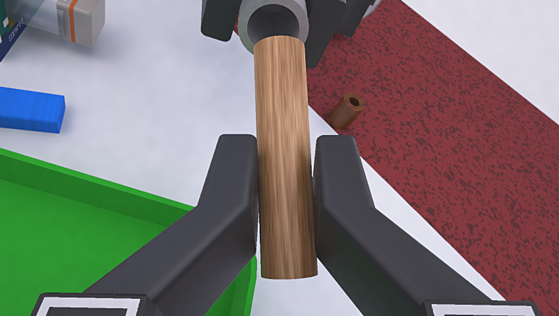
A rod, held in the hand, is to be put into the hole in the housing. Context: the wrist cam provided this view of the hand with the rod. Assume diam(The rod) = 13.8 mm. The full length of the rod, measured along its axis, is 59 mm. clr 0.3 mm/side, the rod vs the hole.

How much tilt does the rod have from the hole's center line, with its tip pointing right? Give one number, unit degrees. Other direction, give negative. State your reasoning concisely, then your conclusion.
Tip at [279, 48]
50 mm back along its center line: [287, 236]
If it were straight, that would be at [284, 198]
The difference has a component of 4.4 px right
At about 4.69 px/mm, that's 4.4 / 4.69 = 0.9 mm
Its back end leans asin(0.9 / 50) = 1° that way, so its tip points left
Answer: -1

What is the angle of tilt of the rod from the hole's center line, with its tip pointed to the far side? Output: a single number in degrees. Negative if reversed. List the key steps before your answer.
If it were straight, the rod would be seen about 31° from end-on
It's seen about 63° from end-on
Its back end leans 63 - 31 = 32° to the far side, so its tip points to the near side
Answer: -32

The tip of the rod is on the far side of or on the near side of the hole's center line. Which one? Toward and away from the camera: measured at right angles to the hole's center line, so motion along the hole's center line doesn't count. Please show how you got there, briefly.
Tip at [279, 48], hole at [273, 29]
Gap along the axis ≈ 5.0 mm
Pushed straight in, it lands at [278, 38]
Its miss has a component of 9.4 px to the far side
Scale that way ≈ 3.32 px/mm
Offset = 9.4 / 3.32 = 2.8 mm
Answer: Far side
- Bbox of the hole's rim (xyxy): [247, 3, 299, 52]
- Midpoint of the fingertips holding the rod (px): [286, 166]
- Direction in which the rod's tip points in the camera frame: [-0.04, -0.98, 0.18]
